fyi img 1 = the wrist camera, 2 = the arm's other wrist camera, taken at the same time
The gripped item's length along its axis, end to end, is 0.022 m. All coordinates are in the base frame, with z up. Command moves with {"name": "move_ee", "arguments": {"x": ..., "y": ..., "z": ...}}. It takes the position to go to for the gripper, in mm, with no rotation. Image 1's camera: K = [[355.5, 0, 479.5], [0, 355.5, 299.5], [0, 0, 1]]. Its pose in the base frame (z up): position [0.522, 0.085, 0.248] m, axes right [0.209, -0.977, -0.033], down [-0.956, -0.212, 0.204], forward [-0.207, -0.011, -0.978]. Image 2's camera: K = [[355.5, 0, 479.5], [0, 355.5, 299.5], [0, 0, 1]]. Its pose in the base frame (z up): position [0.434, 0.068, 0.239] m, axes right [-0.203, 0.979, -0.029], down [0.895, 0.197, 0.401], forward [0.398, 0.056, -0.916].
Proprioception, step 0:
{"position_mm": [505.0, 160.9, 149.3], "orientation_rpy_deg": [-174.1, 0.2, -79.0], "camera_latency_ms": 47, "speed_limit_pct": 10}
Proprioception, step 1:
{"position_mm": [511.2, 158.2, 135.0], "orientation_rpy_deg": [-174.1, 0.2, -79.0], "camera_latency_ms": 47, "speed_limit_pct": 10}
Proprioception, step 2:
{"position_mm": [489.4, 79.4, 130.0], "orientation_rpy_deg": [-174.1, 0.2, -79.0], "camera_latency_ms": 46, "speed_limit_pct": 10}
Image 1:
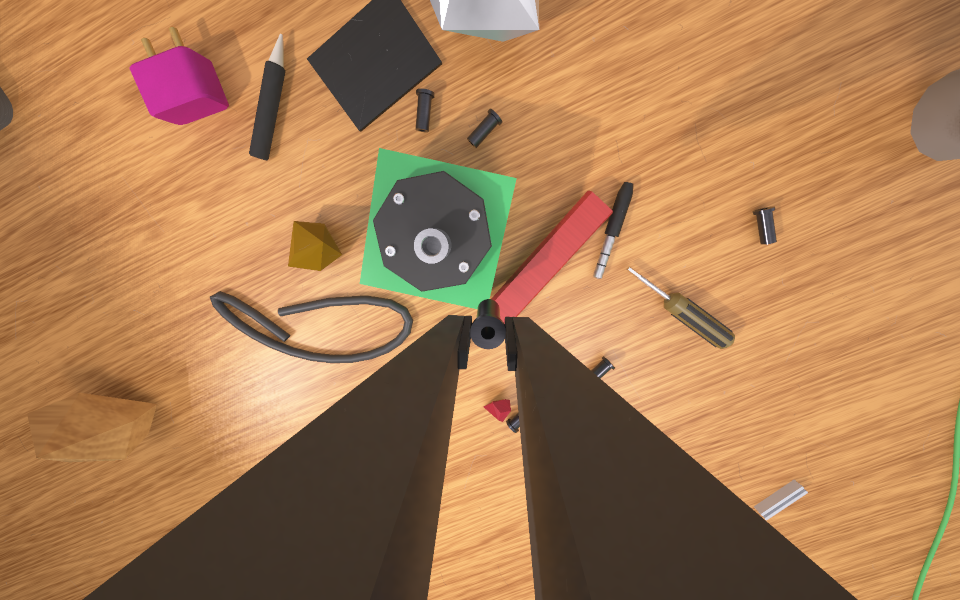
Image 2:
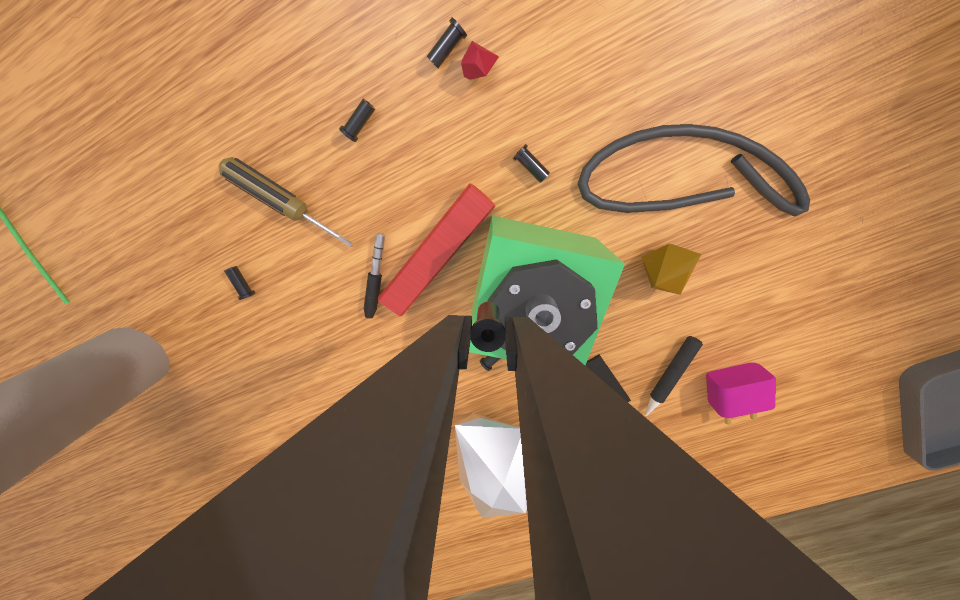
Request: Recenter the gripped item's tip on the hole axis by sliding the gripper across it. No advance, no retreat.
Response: {"name": "move_ee", "arguments": {"x": 504.8, "y": 111.0, "z": 130.0}}
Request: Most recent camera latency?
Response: 46 ms
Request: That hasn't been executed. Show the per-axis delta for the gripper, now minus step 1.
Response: [-21.8, -78.8, -5.0]
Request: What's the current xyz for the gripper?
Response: [489.4, 79.4, 130.0]
